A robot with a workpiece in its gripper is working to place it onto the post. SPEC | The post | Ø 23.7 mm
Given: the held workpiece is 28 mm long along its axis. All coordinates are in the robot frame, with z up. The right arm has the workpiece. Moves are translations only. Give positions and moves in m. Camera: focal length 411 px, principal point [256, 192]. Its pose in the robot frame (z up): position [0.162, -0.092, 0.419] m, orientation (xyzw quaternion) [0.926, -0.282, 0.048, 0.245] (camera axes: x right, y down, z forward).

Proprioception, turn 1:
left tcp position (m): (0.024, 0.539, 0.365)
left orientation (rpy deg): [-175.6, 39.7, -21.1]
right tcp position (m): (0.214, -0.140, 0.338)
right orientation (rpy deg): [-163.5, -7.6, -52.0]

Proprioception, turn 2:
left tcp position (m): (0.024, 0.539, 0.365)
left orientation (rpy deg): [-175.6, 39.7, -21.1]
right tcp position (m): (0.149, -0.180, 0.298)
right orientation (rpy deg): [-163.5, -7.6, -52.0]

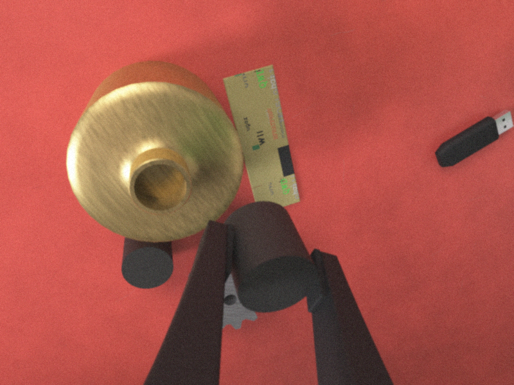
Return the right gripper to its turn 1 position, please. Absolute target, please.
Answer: (0.214, -0.140, 0.338)
